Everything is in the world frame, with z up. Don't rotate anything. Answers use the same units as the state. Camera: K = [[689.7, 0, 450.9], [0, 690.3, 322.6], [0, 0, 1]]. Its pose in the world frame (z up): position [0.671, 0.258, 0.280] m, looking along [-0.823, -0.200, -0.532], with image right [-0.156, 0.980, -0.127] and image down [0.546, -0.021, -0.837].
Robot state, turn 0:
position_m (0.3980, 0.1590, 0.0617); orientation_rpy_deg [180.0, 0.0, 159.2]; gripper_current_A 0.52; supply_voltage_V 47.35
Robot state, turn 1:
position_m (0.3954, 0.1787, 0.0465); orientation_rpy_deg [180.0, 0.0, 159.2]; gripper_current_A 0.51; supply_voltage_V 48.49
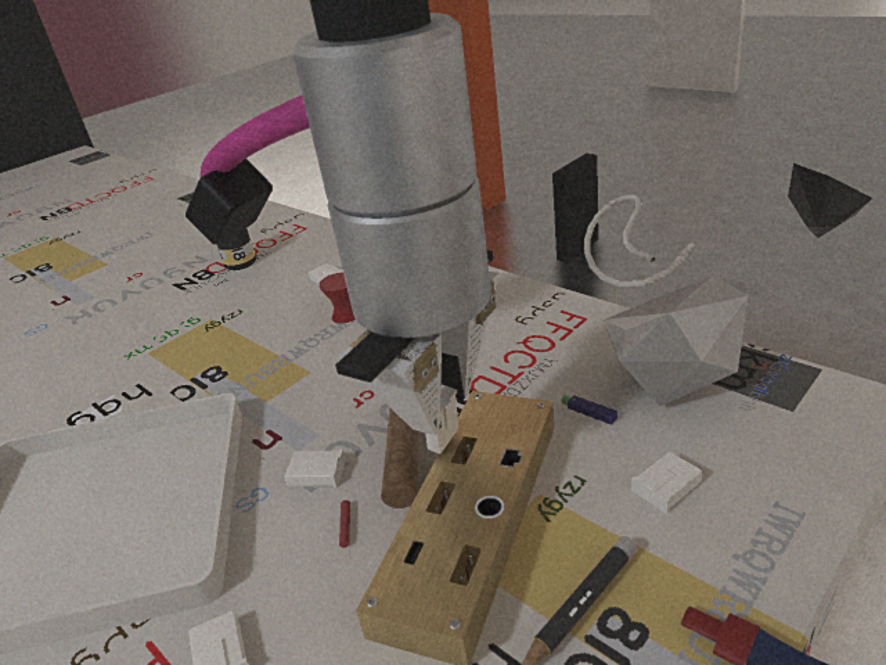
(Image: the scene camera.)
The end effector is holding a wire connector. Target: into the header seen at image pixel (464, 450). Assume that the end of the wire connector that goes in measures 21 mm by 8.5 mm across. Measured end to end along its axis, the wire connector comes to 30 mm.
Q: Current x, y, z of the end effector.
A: (0.3954, 0.1787, 0.0465)

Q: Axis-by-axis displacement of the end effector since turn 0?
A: (-0.0026, 0.0197, -0.0152)
